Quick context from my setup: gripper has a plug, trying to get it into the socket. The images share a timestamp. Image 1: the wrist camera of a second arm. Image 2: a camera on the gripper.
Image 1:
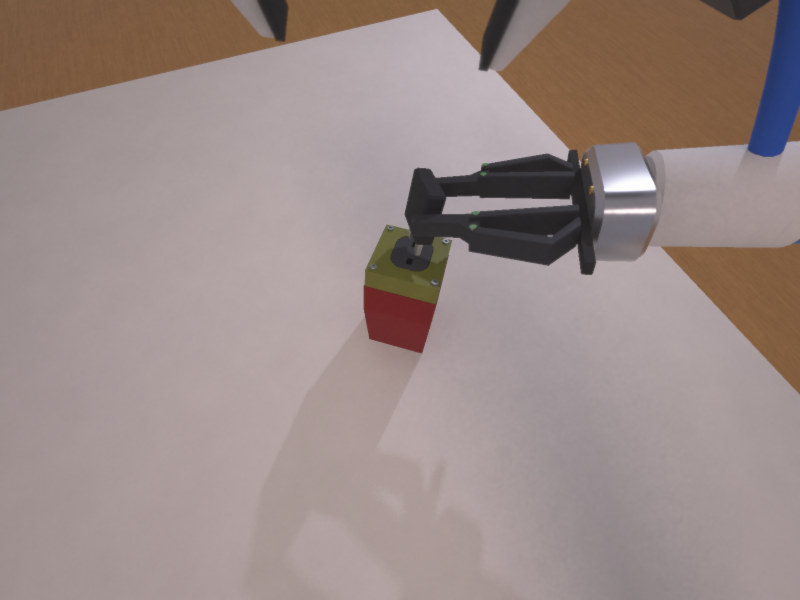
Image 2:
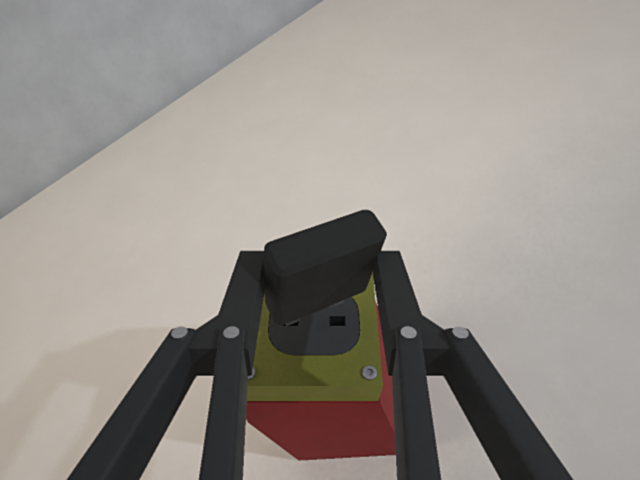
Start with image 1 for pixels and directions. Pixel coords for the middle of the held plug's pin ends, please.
[413, 244]
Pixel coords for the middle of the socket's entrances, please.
[412, 252]
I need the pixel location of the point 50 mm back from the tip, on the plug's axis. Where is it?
[427, 191]
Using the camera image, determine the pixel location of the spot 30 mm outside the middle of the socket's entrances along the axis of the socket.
[416, 225]
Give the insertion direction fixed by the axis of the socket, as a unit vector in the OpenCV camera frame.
[-0.09, 0.63, 0.78]
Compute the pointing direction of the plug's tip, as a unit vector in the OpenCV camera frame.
[-0.18, 0.67, 0.72]
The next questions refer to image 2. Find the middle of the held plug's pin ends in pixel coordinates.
[313, 310]
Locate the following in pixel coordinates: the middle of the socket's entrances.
[314, 320]
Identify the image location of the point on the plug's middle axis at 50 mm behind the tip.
[325, 251]
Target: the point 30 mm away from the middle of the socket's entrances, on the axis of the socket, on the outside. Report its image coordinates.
[313, 286]
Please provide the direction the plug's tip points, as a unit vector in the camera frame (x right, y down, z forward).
[-0.09, 0.56, 0.82]
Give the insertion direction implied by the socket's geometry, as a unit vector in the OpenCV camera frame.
[0.00, 0.62, 0.79]
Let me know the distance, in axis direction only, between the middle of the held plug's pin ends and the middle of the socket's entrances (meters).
0.0094 m
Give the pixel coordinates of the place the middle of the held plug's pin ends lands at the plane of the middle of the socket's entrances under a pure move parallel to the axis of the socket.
[313, 320]
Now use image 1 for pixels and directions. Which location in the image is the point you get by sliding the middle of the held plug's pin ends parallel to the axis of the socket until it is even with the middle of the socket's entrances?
[412, 253]
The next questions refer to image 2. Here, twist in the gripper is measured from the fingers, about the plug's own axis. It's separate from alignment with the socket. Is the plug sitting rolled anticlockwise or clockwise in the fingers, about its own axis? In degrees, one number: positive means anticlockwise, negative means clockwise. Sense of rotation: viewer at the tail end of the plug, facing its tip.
+26
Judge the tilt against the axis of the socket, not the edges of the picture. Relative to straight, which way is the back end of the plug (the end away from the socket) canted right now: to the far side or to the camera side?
Camera side
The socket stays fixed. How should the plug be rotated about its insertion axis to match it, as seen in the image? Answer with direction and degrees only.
clockwise 26 degrees
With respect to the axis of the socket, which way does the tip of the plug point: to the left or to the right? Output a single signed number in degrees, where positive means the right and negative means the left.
-5
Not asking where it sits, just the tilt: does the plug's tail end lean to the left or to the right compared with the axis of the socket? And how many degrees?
Right, 5°
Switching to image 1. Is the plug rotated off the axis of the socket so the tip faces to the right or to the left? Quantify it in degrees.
Left, 4°
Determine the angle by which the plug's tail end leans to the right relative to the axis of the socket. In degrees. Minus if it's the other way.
+4
